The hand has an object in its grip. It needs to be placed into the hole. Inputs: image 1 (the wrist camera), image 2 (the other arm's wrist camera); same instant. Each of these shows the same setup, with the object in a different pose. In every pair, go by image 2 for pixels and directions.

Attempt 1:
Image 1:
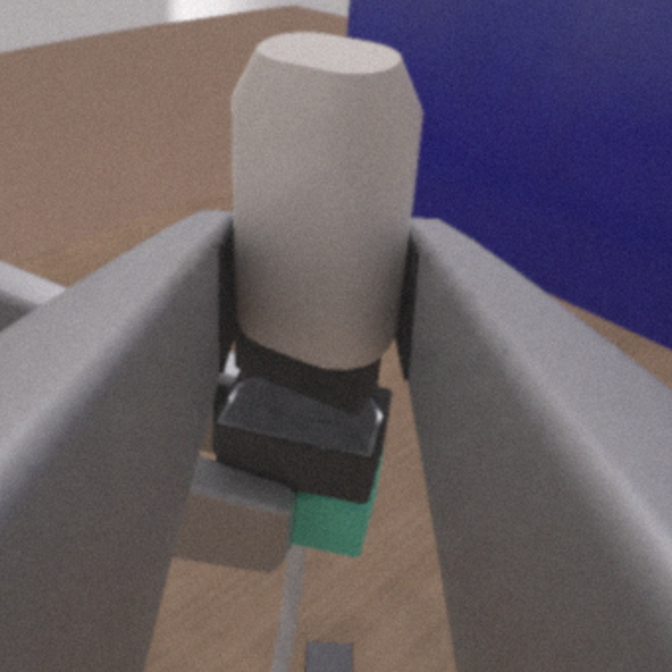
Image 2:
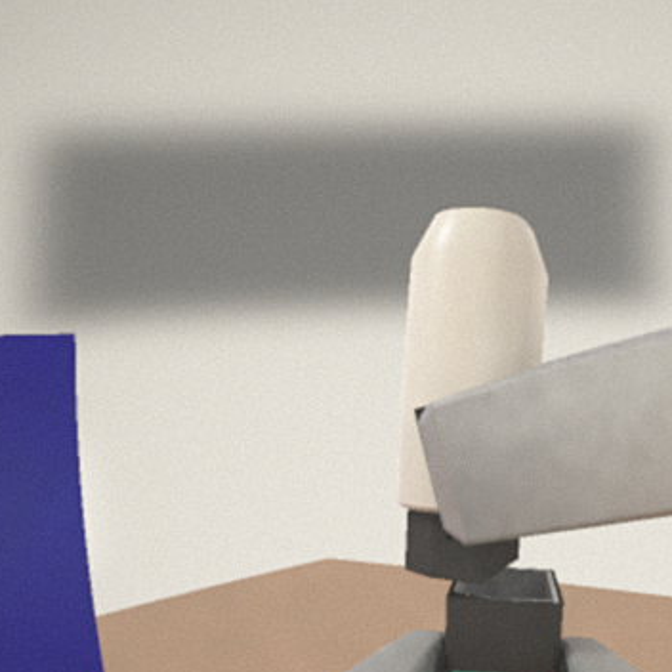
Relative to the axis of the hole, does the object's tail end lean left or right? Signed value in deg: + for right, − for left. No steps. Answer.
1.7
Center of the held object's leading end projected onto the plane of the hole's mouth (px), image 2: (461, 580)

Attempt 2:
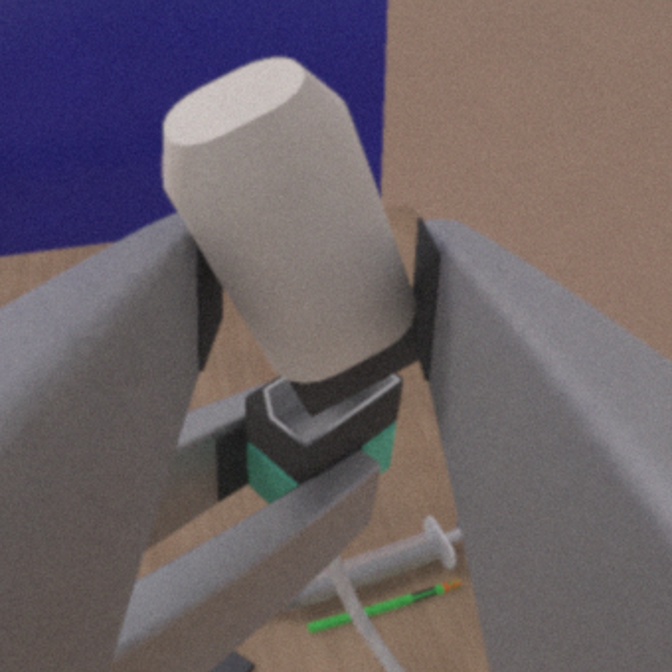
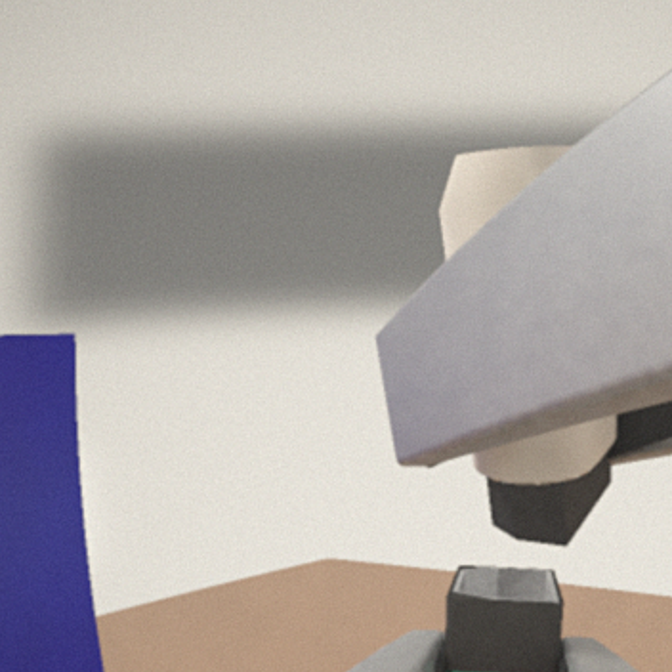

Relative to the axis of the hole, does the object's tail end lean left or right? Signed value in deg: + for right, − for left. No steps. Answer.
-7.2
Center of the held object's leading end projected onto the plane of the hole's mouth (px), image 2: (547, 583)

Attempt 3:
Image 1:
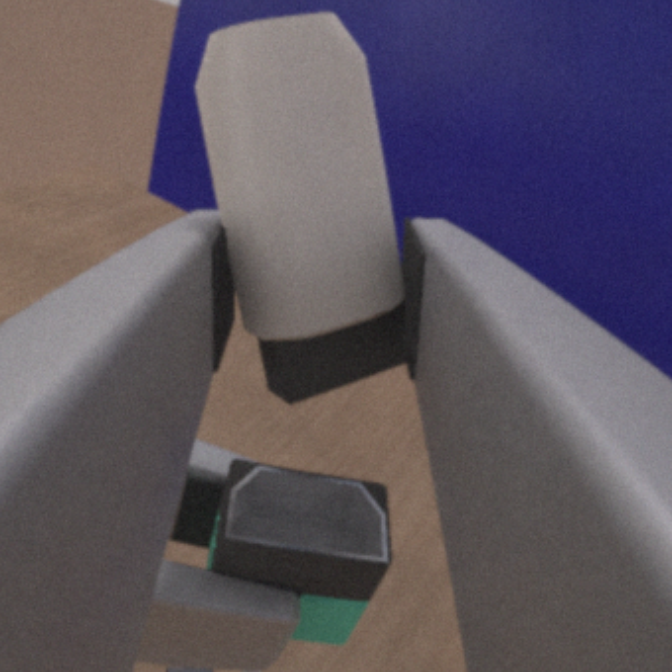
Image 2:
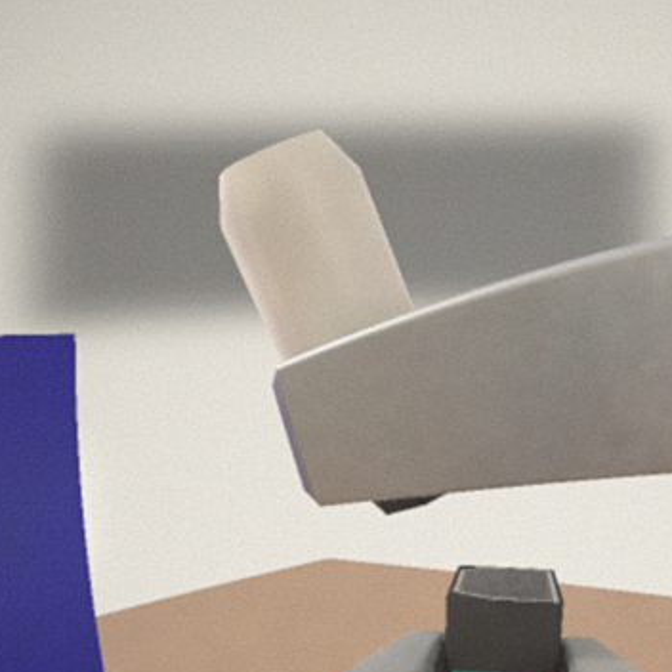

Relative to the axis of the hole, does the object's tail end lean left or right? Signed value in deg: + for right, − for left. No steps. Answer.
-20.7
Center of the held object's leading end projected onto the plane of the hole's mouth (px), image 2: (405, 577)

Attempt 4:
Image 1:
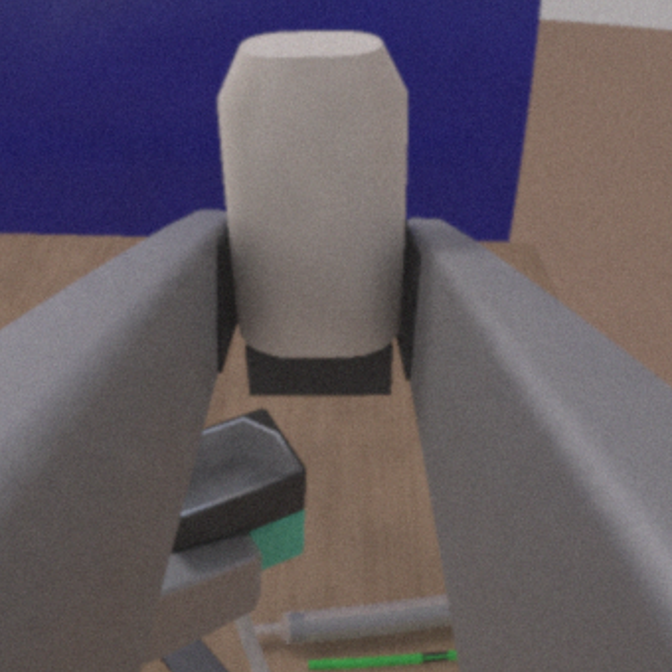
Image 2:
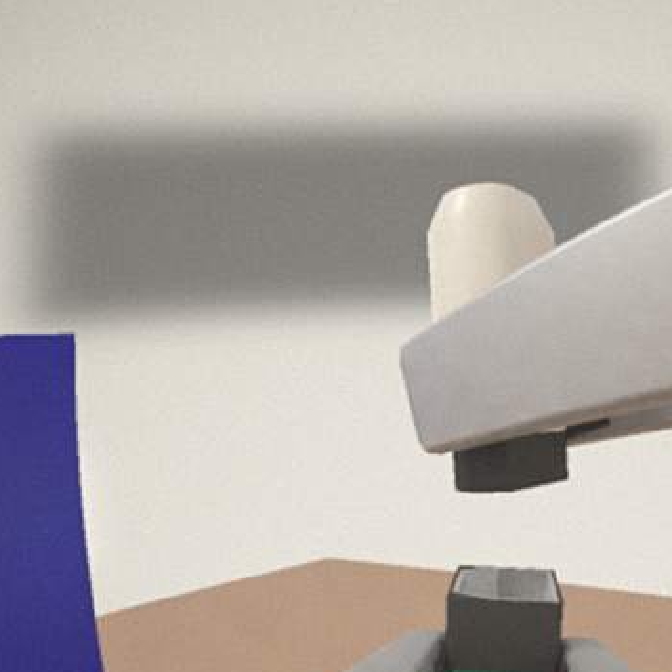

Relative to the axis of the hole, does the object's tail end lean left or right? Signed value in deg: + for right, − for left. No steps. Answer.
-6.1
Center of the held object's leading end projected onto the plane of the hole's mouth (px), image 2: (506, 560)
